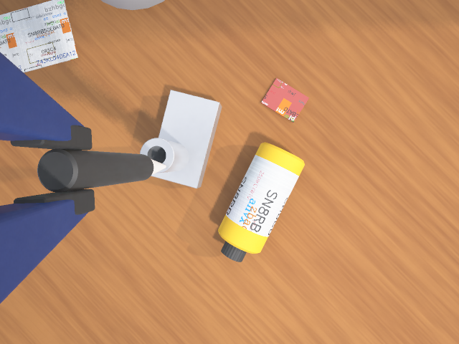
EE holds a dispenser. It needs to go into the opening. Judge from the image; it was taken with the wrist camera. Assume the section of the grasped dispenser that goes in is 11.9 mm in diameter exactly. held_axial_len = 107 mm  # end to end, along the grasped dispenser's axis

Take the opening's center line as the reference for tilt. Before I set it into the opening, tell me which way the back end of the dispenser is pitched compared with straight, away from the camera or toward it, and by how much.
Away from the camera by 3.0°
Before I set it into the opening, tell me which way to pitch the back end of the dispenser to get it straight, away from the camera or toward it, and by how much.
Toward the camera by 3.0°
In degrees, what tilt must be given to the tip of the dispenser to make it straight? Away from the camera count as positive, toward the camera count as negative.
+3.0°
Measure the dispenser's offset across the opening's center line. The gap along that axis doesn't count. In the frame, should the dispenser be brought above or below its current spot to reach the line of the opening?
Above
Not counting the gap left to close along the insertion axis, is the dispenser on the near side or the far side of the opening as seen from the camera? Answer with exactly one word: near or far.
near
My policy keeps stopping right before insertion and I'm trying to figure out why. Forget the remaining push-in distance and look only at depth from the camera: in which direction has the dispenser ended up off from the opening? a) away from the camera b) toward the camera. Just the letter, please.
b
